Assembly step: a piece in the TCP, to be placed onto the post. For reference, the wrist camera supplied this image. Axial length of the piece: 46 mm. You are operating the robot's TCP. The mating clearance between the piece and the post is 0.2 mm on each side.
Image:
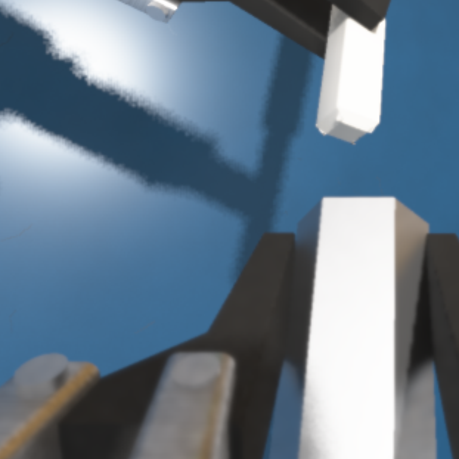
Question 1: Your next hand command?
Tilt the piece's back end 2.8° away from the viewer, pivoting on its leading end. Twist it 5.7° clockwise, as seen from its back end. Move the piece 4 mm to the left and 1 mm away from the viewer. Then slide it straight on.
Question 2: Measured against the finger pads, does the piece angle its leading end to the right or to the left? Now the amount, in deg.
right, 1.9°
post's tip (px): (346,132)
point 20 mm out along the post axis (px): (336,231)
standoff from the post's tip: 18 mm
